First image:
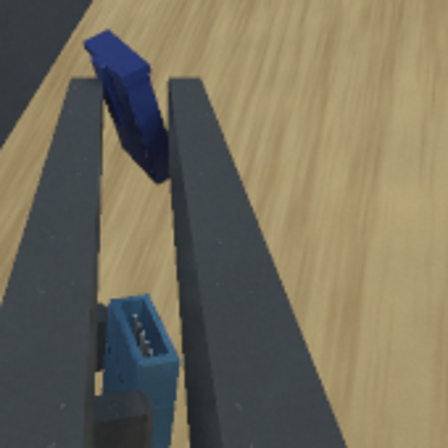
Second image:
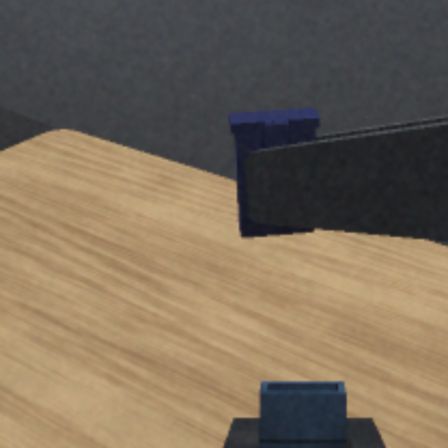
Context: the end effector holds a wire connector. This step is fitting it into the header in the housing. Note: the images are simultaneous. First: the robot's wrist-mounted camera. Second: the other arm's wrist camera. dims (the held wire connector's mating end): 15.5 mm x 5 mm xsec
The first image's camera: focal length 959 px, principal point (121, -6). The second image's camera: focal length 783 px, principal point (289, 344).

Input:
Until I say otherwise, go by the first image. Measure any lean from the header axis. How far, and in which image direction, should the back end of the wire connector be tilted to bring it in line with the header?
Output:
19° to the right

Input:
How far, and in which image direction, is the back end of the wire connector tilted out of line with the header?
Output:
19° to the left

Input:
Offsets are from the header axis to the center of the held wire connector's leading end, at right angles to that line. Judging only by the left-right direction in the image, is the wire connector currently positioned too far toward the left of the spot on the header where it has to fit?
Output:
Yes

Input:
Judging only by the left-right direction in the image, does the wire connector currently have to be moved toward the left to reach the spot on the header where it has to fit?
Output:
No

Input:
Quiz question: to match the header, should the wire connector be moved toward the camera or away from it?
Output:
Toward it

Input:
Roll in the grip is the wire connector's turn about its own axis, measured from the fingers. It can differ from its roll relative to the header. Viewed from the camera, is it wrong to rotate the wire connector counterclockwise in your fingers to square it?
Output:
Yes

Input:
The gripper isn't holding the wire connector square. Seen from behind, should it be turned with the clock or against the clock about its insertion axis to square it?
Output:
It should be turned with the clock.

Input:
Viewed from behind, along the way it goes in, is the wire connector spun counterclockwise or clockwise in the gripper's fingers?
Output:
counterclockwise

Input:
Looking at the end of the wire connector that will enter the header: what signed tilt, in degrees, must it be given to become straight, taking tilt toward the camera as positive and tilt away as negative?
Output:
7°

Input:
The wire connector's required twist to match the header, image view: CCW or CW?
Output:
CW

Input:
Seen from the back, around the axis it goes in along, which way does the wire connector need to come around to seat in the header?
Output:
Clockwise

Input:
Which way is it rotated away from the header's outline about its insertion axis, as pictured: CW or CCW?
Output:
CCW
